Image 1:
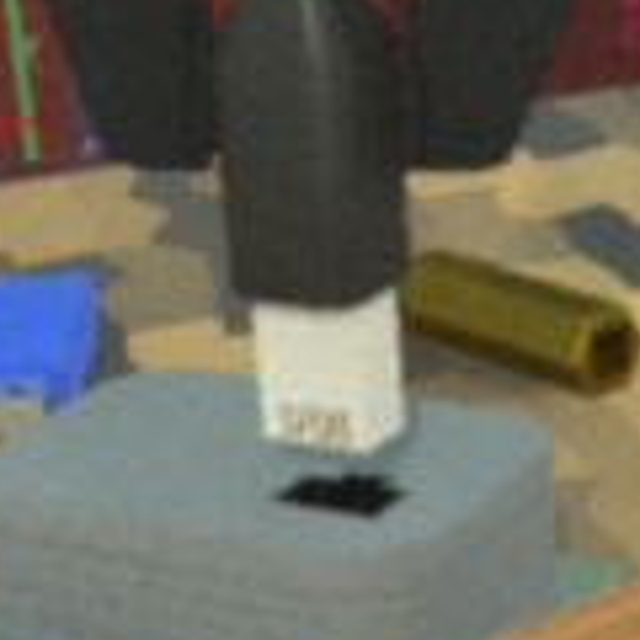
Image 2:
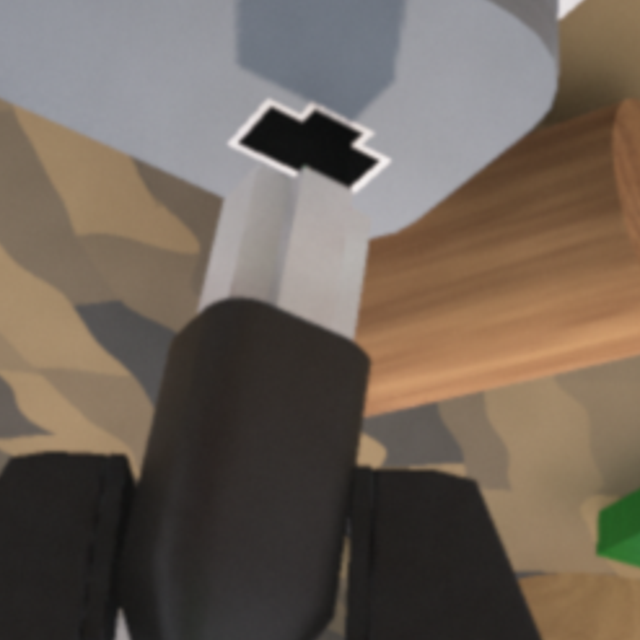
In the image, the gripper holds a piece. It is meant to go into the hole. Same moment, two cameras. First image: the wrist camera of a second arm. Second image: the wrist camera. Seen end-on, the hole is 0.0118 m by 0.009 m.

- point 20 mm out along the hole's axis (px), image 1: [323, 299]
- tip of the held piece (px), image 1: [334, 433]
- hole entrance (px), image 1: [339, 496]
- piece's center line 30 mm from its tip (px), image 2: [238, 516]
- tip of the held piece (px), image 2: [298, 206]
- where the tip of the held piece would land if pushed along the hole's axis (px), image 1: [339, 496]
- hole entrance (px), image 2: [308, 151]
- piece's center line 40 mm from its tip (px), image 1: [299, 15]
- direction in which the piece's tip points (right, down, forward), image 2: [0.15, -0.87, 0.47]
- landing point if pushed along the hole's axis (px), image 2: [308, 151]

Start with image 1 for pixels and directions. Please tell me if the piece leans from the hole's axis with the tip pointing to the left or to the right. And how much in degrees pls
0°
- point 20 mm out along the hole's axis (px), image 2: [273, 334]
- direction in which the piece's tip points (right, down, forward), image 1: [0.10, 0.89, 0.45]
